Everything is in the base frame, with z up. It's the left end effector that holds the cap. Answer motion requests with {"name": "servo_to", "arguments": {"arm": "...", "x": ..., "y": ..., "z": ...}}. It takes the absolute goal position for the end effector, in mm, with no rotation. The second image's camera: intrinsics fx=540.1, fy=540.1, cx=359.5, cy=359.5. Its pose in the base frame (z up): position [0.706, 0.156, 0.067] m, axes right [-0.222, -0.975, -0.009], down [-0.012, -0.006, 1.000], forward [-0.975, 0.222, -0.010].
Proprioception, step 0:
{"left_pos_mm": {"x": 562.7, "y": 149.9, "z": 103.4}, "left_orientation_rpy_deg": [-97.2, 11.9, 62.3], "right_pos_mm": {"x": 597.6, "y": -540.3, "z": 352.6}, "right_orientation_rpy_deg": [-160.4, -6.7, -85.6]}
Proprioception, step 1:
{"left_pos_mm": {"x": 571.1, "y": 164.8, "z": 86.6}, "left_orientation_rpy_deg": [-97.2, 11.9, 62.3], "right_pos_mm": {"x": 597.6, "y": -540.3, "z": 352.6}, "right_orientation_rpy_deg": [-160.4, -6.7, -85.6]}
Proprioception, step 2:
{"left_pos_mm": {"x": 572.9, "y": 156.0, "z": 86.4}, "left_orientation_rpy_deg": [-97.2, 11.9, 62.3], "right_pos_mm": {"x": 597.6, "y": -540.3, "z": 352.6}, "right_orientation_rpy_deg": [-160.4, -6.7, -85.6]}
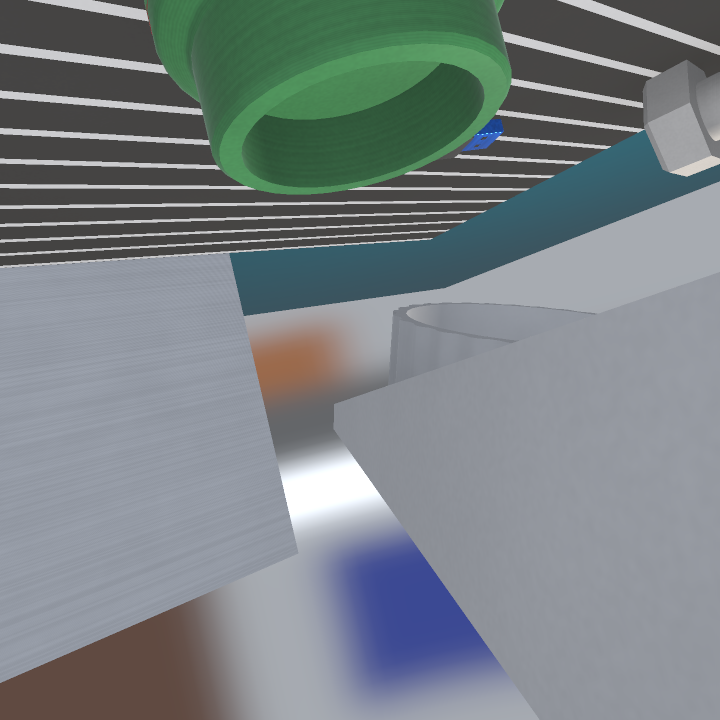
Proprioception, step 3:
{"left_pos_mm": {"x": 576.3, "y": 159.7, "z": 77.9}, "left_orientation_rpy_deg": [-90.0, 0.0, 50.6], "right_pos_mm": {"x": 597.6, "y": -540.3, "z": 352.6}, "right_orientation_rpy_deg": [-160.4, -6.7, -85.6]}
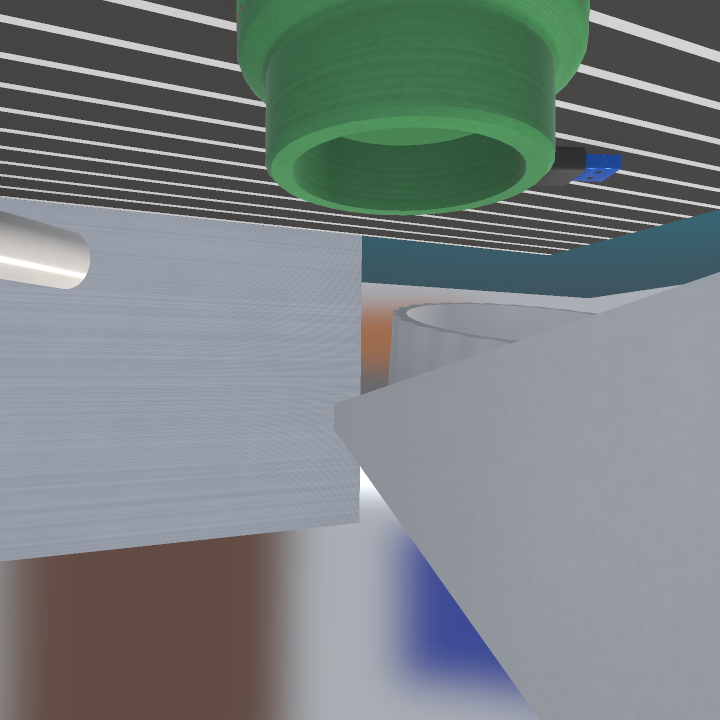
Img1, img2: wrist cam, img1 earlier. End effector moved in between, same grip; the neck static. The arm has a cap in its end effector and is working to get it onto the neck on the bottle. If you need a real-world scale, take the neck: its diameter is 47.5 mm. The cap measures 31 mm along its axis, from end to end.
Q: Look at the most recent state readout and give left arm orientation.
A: [-90.0, 0.0, 50.6]

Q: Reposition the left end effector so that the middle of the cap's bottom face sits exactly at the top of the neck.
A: {"name": "servo_to", "arguments": {"arm": "left", "x": 597.3, "y": 181.5, "z": 55.2}}
